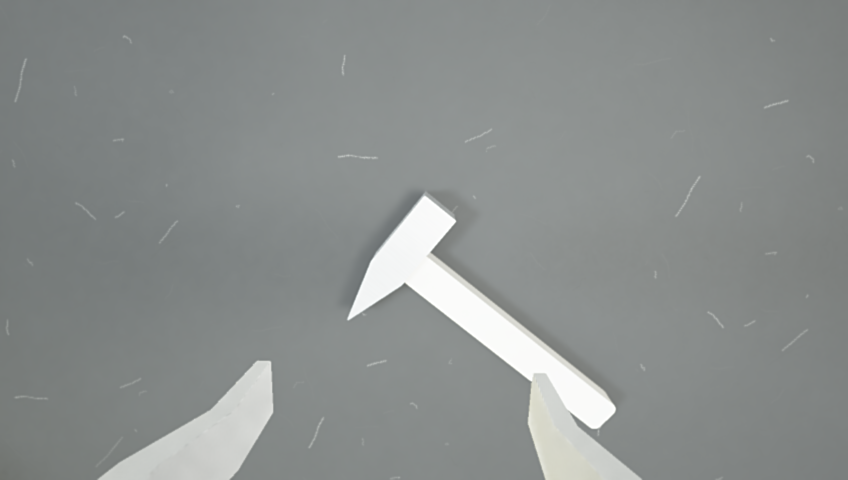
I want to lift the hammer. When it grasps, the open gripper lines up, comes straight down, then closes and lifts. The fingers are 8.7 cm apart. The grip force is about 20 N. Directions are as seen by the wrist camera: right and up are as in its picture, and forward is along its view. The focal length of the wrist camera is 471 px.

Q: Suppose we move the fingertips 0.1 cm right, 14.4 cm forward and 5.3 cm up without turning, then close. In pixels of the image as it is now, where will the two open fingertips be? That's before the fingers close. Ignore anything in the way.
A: [346, 234] and [481, 239]

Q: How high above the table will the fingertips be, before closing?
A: 2.2 cm

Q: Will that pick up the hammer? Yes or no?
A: Yes

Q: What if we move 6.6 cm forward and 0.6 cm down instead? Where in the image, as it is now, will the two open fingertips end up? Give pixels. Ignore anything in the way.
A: [316, 357] and [499, 365]
